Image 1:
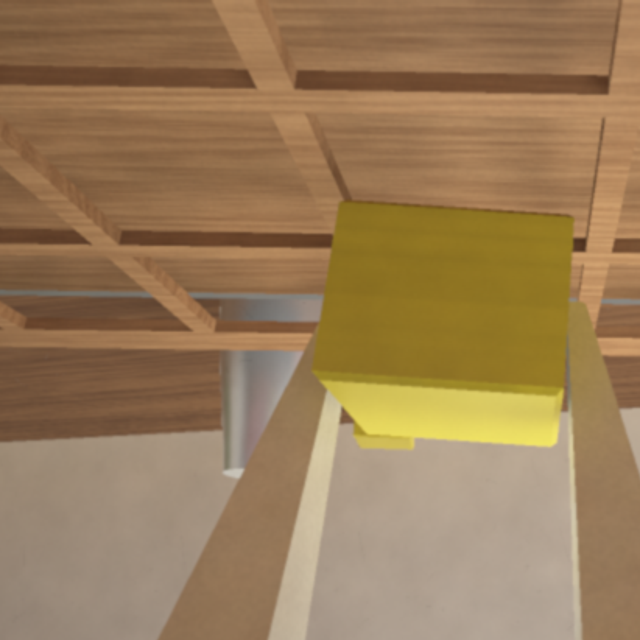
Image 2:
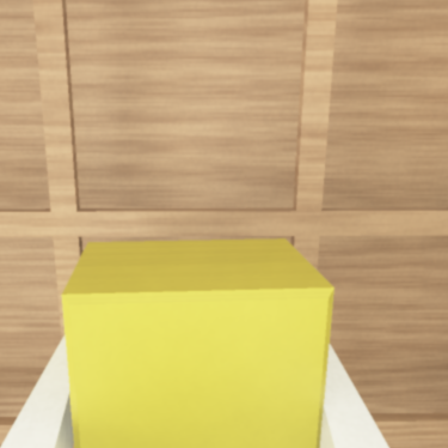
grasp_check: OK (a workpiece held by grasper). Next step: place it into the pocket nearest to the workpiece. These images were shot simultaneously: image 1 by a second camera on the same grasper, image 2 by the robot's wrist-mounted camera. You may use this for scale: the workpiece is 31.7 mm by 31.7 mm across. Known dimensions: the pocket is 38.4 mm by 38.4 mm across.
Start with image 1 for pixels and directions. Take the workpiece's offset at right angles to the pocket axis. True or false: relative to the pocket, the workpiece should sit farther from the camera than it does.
False
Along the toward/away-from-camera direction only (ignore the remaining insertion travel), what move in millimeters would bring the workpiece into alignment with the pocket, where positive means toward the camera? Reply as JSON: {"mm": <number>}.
{"mm": 4.9}
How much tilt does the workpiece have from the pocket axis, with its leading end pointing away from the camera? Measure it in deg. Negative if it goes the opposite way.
0
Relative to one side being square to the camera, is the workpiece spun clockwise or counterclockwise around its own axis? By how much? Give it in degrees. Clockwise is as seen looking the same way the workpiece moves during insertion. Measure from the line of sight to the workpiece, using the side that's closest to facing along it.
7 deg counterclockwise
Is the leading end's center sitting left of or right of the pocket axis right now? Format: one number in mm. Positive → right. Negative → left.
0.4
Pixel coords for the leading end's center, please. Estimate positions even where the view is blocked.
[466, 255]
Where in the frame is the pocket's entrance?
[467, 193]
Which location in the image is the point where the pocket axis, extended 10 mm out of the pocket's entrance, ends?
[464, 253]
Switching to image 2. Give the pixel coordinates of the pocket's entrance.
[187, 335]
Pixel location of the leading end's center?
[188, 329]
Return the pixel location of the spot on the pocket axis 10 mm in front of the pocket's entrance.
[187, 360]
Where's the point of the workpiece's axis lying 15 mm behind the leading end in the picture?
[194, 372]
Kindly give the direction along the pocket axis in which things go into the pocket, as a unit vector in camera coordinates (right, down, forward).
[-0.02, -0.30, 0.95]
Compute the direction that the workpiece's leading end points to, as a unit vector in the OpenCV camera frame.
[-0.07, -0.30, 0.95]
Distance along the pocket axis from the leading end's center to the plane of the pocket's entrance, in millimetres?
8.0 mm
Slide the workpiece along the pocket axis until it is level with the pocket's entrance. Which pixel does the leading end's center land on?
[187, 311]
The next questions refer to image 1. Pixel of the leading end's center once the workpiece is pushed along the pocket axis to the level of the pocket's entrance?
[468, 209]
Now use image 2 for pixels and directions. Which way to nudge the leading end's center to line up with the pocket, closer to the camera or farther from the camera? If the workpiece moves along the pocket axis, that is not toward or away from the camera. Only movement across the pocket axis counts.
Farther
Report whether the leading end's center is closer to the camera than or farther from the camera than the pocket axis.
Closer
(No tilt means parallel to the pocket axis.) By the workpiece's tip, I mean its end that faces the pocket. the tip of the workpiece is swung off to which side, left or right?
left
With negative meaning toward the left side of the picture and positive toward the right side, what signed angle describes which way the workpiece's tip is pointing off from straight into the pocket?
-3°
